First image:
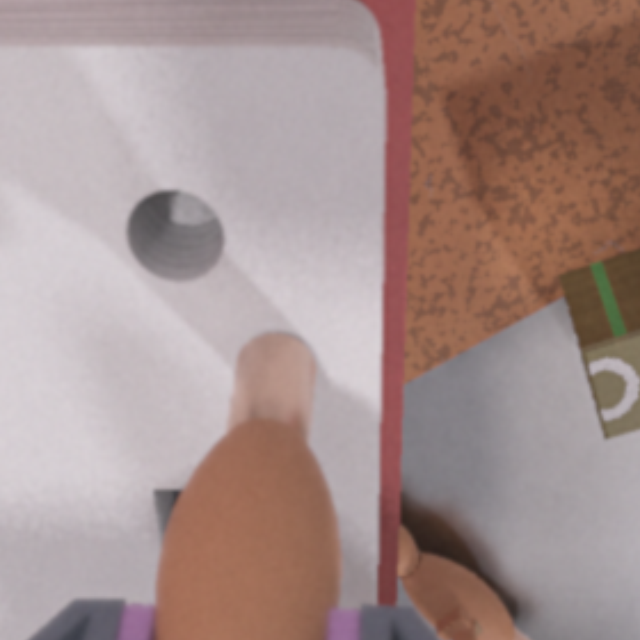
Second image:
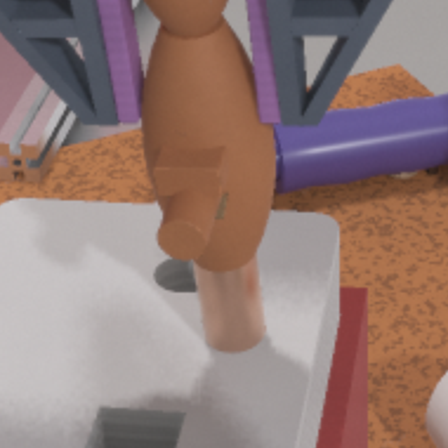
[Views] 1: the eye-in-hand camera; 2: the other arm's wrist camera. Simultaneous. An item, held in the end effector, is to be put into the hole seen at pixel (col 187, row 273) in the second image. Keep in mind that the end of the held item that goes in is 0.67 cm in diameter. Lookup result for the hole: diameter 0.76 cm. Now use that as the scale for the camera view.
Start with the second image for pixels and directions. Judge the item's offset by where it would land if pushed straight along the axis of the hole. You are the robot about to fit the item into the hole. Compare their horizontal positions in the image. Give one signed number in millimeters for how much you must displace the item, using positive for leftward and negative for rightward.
+4.8 mm
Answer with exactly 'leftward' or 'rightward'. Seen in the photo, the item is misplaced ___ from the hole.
rightward
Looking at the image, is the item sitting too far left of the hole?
No
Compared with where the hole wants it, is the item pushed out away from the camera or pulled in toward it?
Pulled in
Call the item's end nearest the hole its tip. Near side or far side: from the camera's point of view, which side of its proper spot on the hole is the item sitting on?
Near side
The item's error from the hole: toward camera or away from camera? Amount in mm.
Toward camera, 12.4 mm.
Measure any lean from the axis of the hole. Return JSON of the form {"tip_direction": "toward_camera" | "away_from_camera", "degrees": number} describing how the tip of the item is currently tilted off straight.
{"tip_direction": "away_from_camera", "degrees": 4.6}
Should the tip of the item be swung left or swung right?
It should be swung left.
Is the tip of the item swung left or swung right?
It's swung right.
